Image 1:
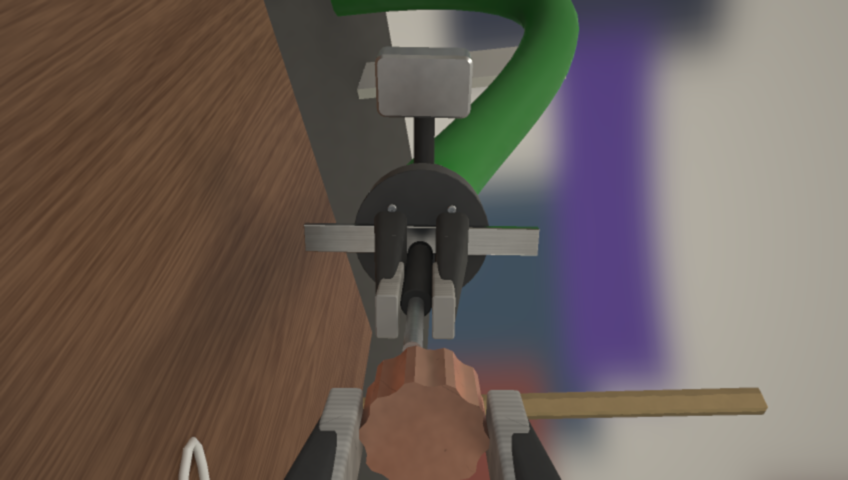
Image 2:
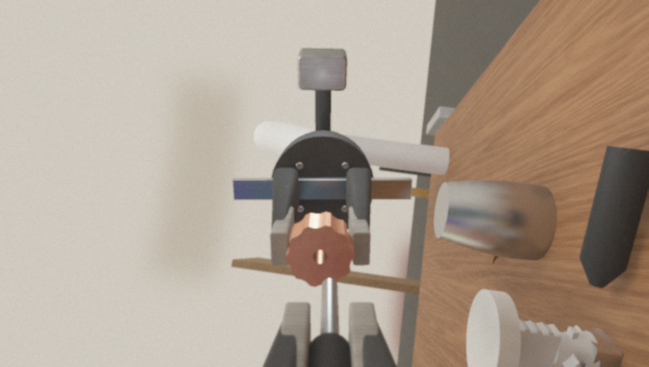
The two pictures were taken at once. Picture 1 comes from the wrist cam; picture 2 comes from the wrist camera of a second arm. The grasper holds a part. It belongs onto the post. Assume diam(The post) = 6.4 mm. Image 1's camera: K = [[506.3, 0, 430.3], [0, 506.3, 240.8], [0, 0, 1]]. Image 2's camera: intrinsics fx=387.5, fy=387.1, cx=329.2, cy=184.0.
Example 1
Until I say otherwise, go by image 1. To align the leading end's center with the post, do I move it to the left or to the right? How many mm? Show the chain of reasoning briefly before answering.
Leading end at (424, 397), post at (412, 350)
Gap along the axis ≈ 25.8 mm
Pushed straight on, it lands at (426, 351)
Its miss has a component of 13.7 px to the right
Scale that way ≈ 3.06 px/mm
Offset = 13.7 / 3.06 = 4.5 mm
Answer: 4.5 mm left

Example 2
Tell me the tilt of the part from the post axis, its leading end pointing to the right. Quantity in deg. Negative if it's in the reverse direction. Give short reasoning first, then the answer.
Leading end at (424, 397)
10 mm back along its center line: (424, 419)
If it were straight, that would be at (424, 419)
The difference has a component of 0.3 px to the right
At about 3.86 px/mm, that's 0.3 / 3.86 = 0.1 mm
Its rear end leans asin(0.1 / 10) = 1° that way, so its leading end points to the left
Answer: -1
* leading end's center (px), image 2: (320, 256)
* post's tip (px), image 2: (329, 285)
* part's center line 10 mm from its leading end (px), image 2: (320, 247)
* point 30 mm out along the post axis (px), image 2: (329, 252)
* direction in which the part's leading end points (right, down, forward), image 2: [0.01, 0.27, -0.96]
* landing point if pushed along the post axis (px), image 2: (318, 286)
